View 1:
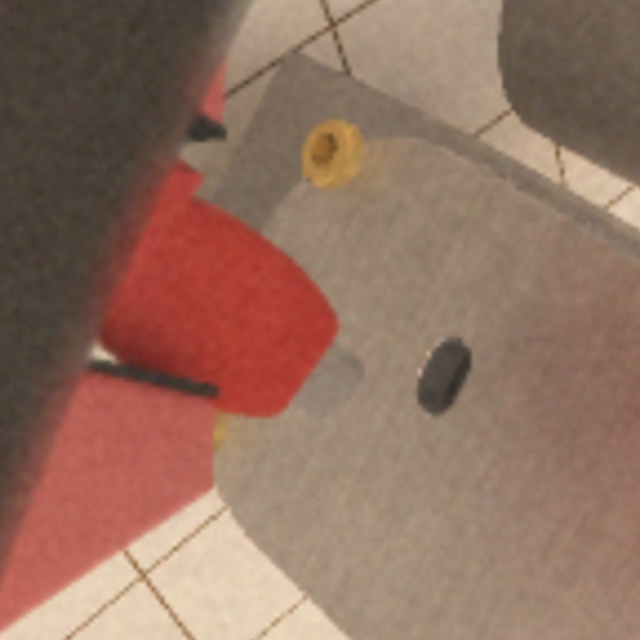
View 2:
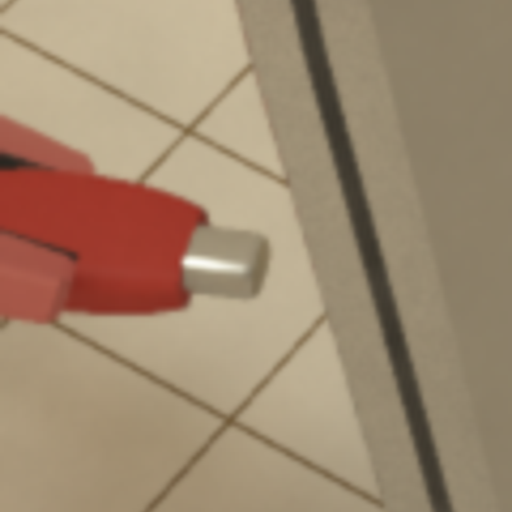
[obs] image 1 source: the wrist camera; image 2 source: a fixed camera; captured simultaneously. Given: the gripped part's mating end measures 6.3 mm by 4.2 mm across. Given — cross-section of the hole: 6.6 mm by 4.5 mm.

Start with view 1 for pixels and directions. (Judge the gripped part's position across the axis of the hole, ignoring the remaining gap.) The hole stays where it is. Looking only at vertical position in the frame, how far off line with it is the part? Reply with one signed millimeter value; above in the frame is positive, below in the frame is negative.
-2.9 mm
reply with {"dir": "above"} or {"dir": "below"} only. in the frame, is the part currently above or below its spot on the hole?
{"dir": "below"}
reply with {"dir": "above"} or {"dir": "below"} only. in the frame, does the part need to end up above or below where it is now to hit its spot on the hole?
{"dir": "above"}
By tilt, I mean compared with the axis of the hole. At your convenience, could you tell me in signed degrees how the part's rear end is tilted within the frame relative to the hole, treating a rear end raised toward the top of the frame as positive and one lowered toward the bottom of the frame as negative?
+12°
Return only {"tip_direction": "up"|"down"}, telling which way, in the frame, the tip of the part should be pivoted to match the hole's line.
{"tip_direction": "up"}
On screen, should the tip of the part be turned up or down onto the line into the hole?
up
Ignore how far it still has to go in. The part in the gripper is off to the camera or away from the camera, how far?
Away from the camera, 2.0 mm.
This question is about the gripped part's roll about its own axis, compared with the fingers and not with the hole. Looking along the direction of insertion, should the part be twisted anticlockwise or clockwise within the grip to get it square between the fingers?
anticlockwise
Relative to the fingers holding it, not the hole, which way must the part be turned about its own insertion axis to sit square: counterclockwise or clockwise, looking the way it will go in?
Counterclockwise
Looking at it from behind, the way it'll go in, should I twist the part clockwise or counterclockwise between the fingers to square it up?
counterclockwise
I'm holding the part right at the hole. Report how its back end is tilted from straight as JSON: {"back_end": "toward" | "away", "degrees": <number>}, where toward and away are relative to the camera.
{"back_end": "toward", "degrees": 5}
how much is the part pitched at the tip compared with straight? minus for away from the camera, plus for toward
-5°
